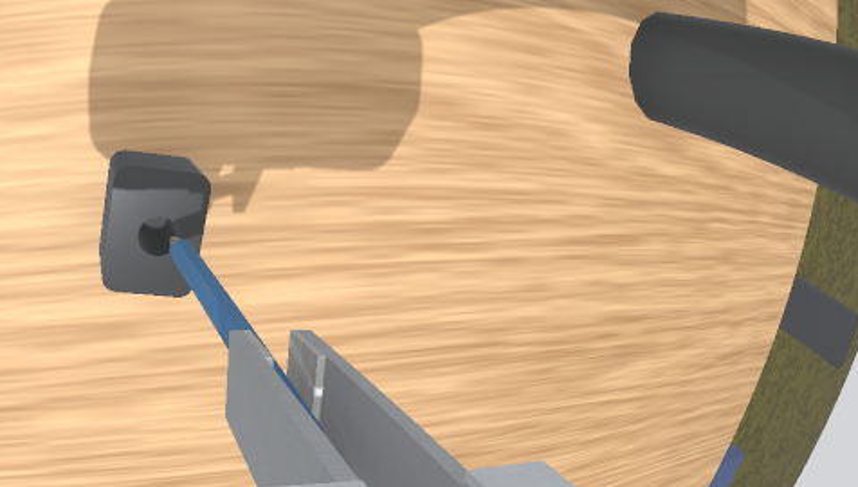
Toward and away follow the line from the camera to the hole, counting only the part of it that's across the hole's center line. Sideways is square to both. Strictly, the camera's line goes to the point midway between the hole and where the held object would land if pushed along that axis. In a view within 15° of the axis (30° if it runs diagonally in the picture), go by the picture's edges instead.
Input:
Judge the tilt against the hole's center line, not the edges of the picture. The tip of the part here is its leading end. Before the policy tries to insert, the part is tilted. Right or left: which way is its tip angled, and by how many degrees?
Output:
Left, 4 degrees

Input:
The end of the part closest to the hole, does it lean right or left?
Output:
It leans left.

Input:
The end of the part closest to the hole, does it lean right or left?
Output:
It leans left.

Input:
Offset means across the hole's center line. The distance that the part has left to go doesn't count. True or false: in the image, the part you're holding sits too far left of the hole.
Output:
False

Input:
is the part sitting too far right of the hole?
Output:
yes

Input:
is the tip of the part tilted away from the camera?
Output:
no

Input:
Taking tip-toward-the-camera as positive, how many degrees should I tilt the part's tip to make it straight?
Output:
-2 degrees
